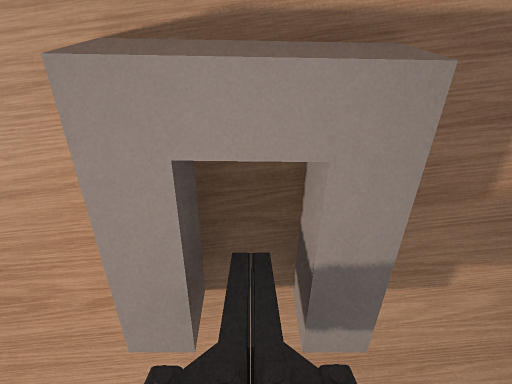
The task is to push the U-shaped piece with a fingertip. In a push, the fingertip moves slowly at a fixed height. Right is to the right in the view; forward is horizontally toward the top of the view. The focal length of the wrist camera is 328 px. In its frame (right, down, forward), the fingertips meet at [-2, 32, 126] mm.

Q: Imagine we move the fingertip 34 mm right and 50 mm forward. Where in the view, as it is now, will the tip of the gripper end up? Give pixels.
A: [359, 157]

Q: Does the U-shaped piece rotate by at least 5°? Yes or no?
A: Yes
